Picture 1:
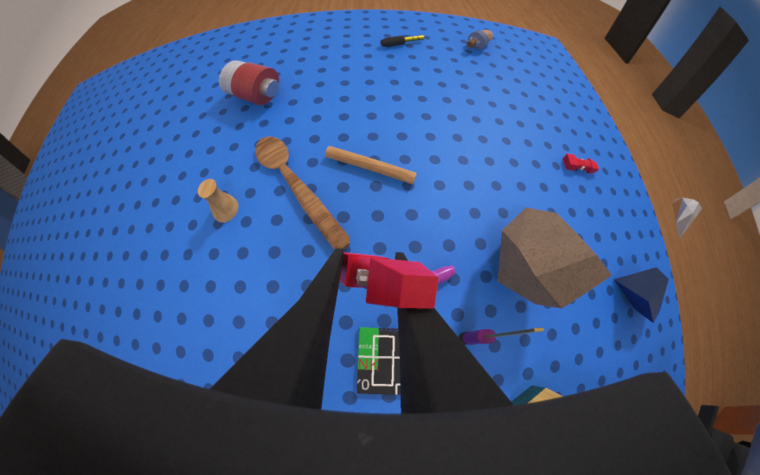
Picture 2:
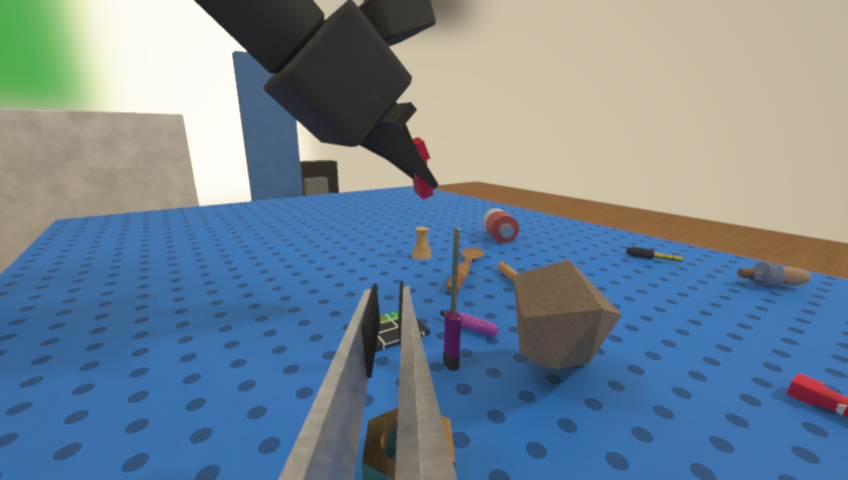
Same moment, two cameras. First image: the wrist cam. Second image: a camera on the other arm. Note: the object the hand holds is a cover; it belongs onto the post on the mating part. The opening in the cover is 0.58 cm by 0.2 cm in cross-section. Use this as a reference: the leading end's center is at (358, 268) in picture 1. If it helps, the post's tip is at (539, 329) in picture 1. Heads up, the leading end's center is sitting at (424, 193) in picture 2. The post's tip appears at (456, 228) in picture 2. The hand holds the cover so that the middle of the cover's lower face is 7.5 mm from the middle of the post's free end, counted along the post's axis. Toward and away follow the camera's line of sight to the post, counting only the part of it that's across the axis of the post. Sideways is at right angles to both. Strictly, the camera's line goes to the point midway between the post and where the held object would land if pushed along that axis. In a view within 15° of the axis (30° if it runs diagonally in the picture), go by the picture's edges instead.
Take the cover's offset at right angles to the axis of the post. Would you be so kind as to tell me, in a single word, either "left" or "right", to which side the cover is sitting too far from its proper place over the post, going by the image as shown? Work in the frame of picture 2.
left
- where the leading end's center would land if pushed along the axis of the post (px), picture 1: (358, 273)
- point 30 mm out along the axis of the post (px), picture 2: (458, 177)
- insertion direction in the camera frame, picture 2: [-0.01, 0.96, 0.30]

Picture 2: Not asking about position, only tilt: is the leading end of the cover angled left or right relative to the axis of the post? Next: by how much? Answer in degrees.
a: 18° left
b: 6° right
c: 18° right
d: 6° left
b

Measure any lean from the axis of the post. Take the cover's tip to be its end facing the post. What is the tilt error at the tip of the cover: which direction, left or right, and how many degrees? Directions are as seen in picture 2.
Right, 6°
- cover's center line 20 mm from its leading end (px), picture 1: (377, 275)
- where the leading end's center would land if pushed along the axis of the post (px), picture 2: (423, 202)
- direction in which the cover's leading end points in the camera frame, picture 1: [-0.35, -0.01, 0.94]

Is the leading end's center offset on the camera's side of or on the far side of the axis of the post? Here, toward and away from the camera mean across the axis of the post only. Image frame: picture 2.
far side

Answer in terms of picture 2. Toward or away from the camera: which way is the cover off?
Away from the camera

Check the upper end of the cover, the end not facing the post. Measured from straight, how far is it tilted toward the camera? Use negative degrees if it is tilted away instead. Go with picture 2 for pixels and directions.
27°

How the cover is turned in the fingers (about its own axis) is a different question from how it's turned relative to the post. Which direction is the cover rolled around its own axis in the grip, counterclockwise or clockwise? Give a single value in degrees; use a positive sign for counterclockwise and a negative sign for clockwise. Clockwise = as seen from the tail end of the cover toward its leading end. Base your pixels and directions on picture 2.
-3
